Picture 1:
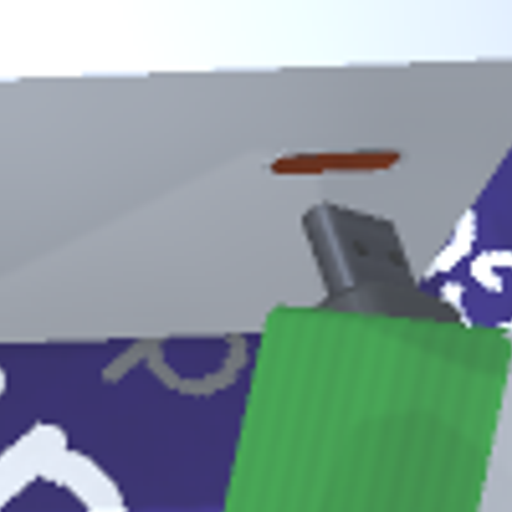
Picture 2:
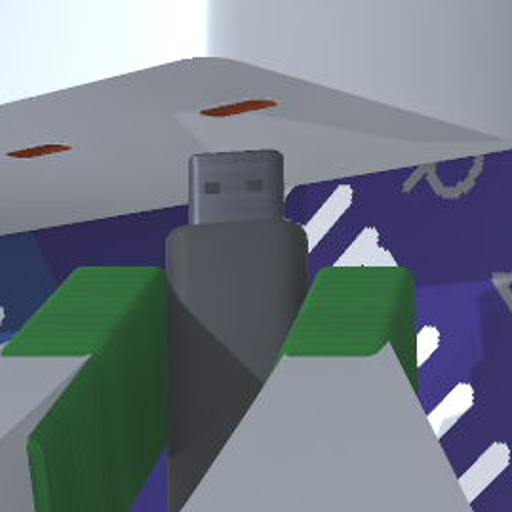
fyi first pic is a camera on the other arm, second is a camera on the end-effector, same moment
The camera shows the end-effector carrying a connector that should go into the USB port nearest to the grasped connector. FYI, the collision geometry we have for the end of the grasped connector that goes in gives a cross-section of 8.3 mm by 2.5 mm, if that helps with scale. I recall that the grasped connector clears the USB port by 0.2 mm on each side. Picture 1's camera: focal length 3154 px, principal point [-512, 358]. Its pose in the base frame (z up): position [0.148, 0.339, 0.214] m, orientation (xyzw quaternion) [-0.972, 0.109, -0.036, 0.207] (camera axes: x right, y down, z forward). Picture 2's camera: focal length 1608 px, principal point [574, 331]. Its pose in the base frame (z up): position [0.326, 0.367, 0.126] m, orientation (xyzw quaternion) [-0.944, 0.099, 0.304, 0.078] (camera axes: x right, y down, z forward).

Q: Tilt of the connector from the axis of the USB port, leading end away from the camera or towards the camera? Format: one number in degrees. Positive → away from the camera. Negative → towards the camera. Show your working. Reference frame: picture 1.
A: Leading end at [346, 219]
10 mm back along its center line: [395, 352]
If it were straight, that would be at [373, 359]
The difference has a component of 1.1 px towards the camera
At about 5.91 px/mm, that's 1.1 / 5.91 = 0.2 mm
Its tail end leans asin(0.2 / 10) = 1° that way, so its leading end points away from the camera
Answer: 1
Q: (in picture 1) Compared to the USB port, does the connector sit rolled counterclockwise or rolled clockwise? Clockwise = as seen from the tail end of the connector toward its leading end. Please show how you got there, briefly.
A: Across its leading end, its midline runs from [331, 228] to [361, 209]
Matched to the USB port, that would run from [341, 229] to [351, 209]
So it's rolled about 36° clockwise
Answer: Clockwise
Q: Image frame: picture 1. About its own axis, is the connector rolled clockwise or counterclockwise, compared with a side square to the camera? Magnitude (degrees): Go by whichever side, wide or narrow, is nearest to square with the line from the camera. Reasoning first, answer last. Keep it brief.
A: Across its leading end, its midline runs from [331, 228] to [361, 209]
Square to the camera, that would run from [328, 225] to [365, 212]
So it's rolled about 30° counterclockwise
Answer: 30° counterclockwise
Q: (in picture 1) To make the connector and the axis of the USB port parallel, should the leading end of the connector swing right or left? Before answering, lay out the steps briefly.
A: Leading end at [346, 219]
10 mm back along its center line: [395, 352]
If it were straight, that would be at [373, 359]
The difference has a component of 23.7 px right
At about 16.25 px/mm, that's 23.7 / 16.25 = 1.5 mm
Its tail end leans asin(1.5 / 10) = 9° that way, so its leading end points left
Answer: Right
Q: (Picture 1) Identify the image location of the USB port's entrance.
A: [335, 162]
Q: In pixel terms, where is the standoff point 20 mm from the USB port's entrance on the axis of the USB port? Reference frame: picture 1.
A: [387, 442]
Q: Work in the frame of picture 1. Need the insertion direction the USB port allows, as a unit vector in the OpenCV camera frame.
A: [-0.06, -0.91, 0.41]
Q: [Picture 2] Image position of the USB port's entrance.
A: [238, 108]
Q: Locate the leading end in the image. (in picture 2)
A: [235, 155]
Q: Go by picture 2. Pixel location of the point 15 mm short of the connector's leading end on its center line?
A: [239, 321]
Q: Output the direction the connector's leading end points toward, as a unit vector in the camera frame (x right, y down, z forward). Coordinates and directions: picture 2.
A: [-0.07, -0.97, 0.24]
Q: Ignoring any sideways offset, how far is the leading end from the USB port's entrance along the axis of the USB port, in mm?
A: 4.3 mm
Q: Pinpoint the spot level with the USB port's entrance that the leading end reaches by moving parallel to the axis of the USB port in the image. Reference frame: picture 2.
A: [236, 107]
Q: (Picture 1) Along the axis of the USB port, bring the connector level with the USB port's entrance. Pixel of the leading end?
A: [335, 161]
